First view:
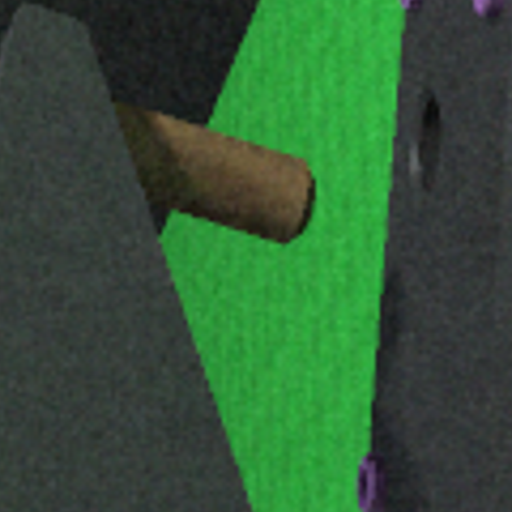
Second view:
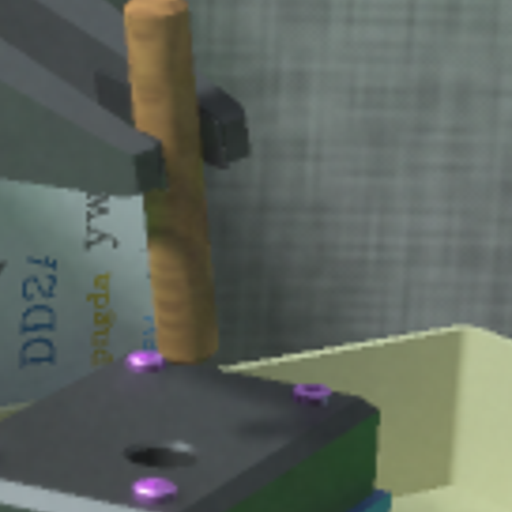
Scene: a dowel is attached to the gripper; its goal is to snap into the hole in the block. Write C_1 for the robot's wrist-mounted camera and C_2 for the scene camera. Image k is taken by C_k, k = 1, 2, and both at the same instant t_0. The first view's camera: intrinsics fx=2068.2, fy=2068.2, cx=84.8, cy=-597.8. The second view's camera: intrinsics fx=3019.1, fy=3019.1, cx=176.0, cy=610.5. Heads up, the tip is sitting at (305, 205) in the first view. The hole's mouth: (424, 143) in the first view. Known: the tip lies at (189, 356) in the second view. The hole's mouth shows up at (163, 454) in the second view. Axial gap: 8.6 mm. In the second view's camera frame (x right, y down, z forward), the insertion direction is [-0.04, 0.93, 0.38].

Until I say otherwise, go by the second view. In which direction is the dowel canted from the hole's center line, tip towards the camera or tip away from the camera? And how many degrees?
7° away

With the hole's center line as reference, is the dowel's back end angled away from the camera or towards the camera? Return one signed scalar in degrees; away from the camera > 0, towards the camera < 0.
-7

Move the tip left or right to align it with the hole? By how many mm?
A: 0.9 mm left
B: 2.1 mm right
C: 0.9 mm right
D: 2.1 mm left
D

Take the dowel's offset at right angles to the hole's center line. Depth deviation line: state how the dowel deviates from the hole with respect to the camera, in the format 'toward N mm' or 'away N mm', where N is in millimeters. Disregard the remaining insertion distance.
away 4.8 mm

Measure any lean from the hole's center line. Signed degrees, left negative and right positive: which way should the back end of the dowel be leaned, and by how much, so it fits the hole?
+7°
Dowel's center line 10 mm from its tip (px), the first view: (176, 164)
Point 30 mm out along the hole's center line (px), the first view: (23, 92)
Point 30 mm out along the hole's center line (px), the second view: (176, 154)
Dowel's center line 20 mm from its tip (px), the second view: (171, 166)
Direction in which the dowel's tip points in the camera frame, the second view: [0.09, 0.87, 0.49]
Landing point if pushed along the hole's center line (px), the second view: (185, 439)
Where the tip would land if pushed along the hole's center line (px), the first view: (420, 219)
